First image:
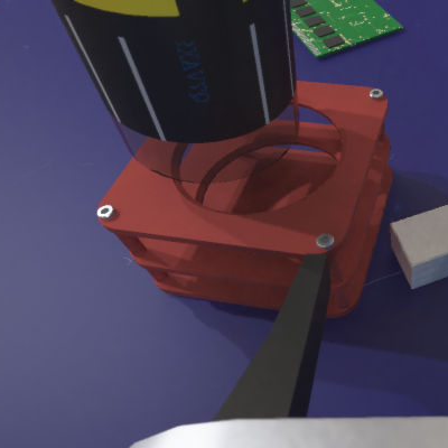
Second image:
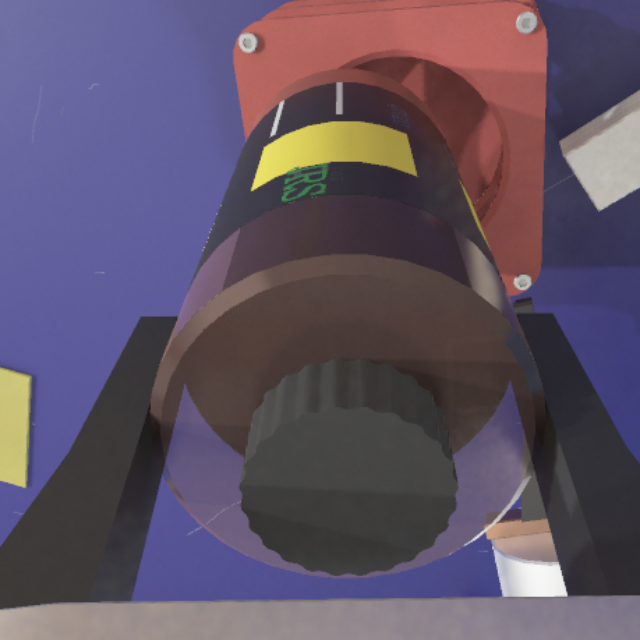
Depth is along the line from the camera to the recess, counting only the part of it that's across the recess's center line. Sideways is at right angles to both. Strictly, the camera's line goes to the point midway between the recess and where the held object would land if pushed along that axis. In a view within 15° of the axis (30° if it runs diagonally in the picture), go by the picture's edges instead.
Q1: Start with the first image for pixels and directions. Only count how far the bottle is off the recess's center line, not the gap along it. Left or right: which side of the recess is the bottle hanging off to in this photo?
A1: left
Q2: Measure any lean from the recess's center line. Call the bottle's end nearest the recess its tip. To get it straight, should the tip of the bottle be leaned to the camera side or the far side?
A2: Lean it 6° to the camera side.
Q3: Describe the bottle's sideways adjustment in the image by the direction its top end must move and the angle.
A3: Left, 7°
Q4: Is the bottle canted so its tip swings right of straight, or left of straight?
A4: Left
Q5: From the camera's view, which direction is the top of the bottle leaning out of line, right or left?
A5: Right
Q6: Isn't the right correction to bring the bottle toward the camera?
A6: Yes
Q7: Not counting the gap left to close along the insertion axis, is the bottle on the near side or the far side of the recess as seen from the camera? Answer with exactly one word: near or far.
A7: far
